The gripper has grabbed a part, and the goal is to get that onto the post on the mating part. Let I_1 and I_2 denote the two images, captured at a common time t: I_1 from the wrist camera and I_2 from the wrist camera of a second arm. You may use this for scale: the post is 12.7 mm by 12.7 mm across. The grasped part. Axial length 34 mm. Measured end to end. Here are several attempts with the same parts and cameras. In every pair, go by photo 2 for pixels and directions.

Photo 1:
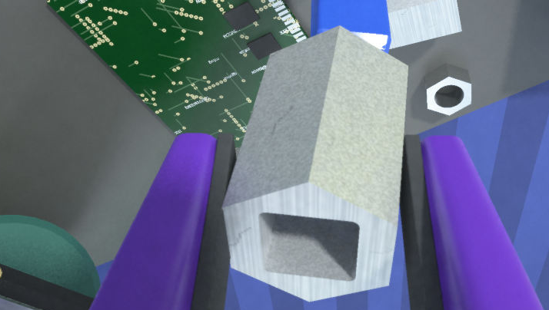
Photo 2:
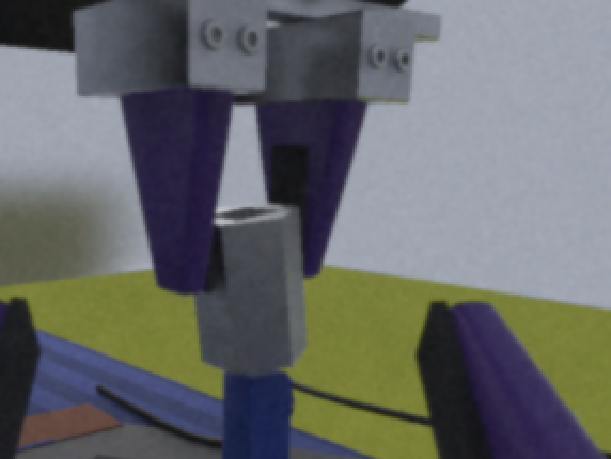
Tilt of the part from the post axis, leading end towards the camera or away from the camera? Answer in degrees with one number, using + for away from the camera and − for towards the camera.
5
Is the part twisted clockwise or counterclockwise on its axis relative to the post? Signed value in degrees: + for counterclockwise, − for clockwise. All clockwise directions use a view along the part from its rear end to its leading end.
7
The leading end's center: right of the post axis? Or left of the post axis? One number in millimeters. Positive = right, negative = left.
-0.7
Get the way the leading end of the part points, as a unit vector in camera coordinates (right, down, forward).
[0.09, 0.93, 0.35]

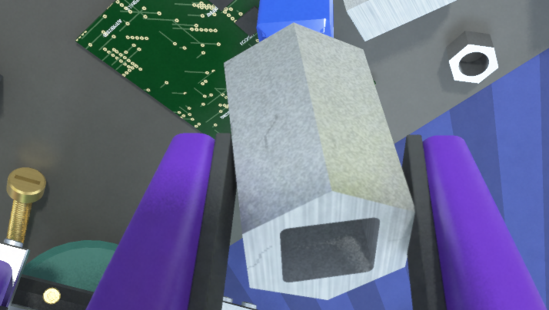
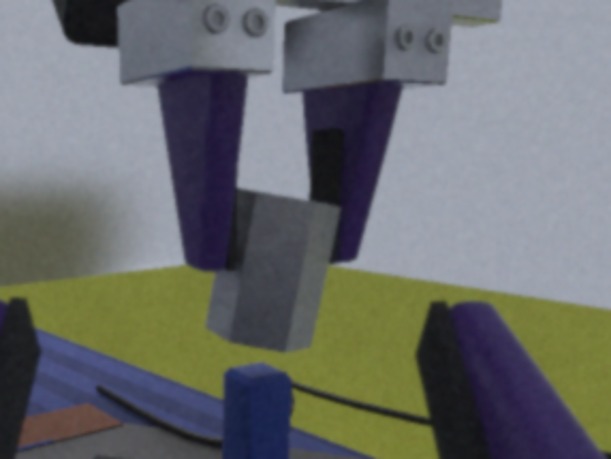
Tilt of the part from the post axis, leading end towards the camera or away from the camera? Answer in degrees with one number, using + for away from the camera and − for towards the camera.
-3
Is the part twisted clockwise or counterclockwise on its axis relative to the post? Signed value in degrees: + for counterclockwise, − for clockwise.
-5
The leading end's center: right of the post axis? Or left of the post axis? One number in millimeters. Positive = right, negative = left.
-0.1
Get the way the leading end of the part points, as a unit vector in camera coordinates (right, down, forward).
[-0.18, 0.96, 0.23]

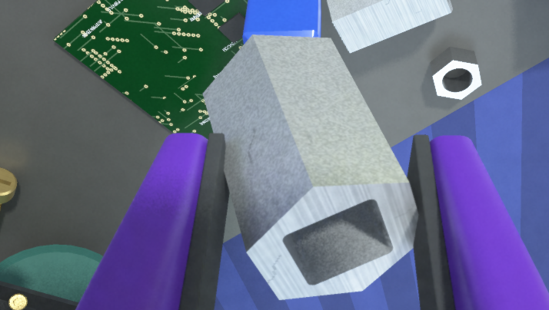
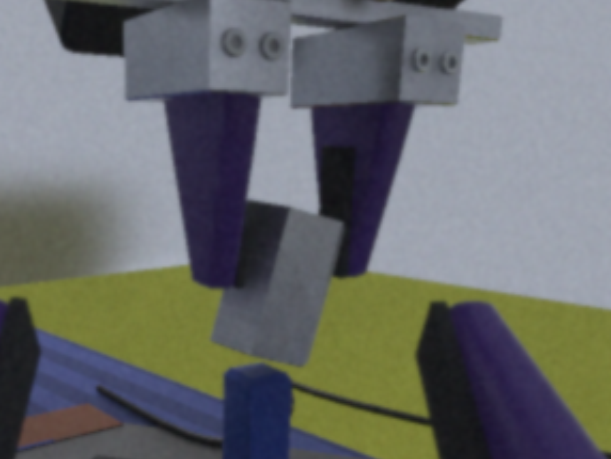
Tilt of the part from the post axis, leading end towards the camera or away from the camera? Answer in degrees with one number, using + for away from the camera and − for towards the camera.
-10
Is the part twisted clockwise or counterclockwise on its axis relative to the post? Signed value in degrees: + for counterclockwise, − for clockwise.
15
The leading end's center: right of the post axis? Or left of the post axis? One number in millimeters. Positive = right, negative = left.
0.5
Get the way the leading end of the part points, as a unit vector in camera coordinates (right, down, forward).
[-0.26, 0.96, 0.11]
